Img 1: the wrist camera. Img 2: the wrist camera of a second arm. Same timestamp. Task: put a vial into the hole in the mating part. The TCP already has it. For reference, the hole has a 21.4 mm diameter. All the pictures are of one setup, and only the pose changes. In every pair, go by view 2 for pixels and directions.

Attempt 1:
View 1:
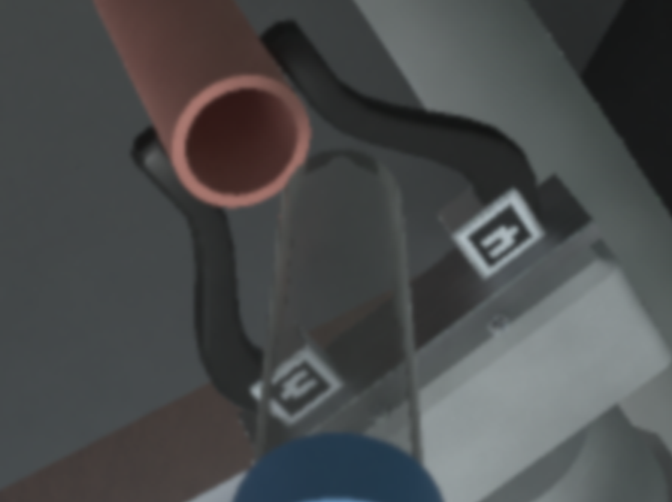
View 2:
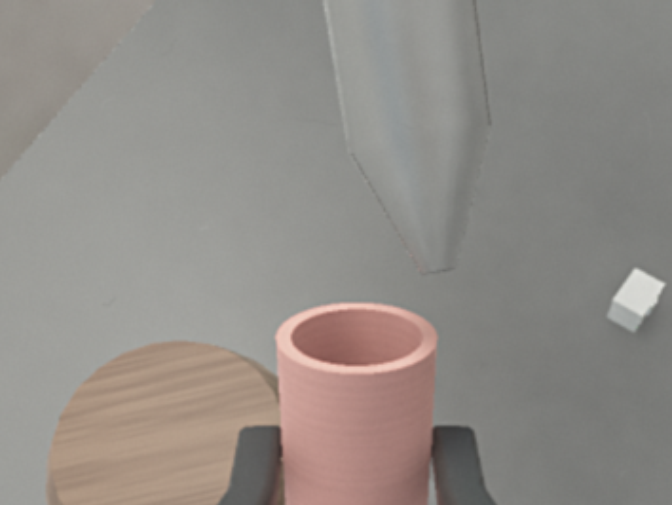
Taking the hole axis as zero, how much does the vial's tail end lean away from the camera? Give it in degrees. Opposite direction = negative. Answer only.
19.1
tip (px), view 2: [438, 271]
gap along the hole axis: 14.1 mm

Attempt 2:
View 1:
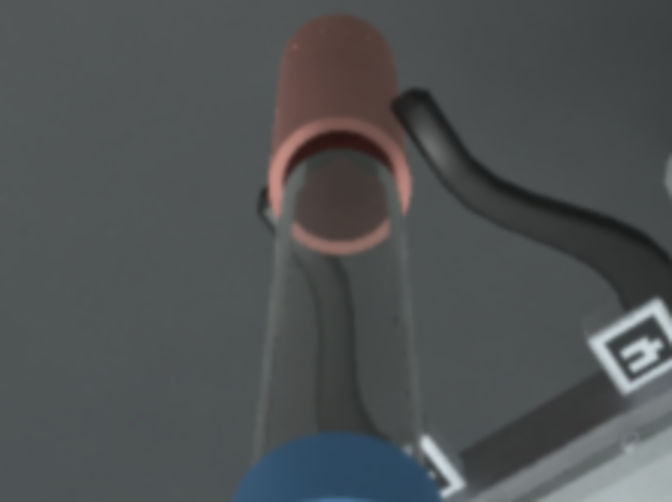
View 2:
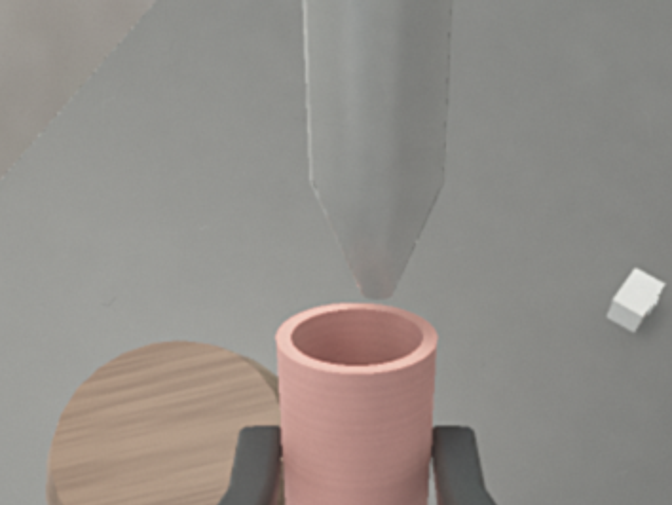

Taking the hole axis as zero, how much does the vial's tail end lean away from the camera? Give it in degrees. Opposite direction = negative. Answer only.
0.2
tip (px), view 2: [377, 293]
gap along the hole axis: 5.6 mm

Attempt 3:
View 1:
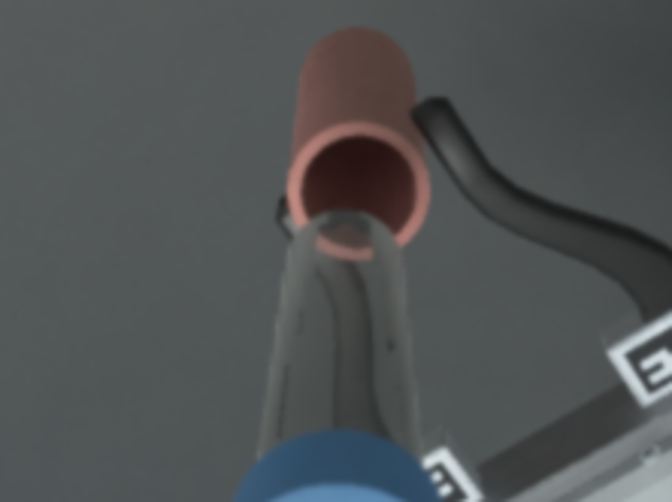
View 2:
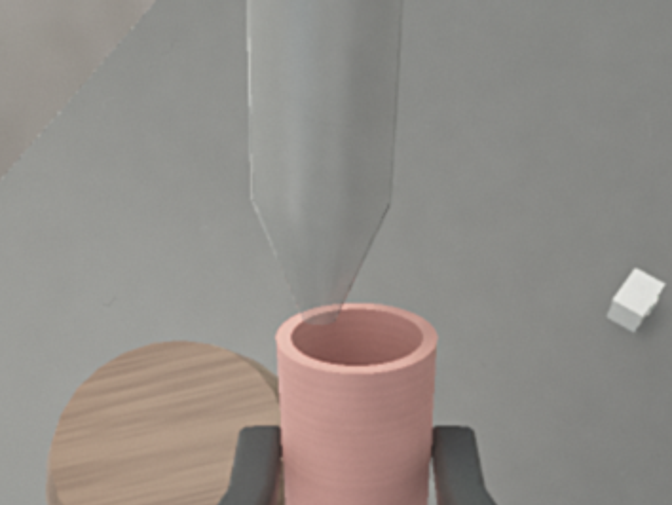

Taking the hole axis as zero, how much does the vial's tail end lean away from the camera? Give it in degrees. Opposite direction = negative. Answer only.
3.7
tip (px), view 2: [319, 319]
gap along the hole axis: 4.8 mm
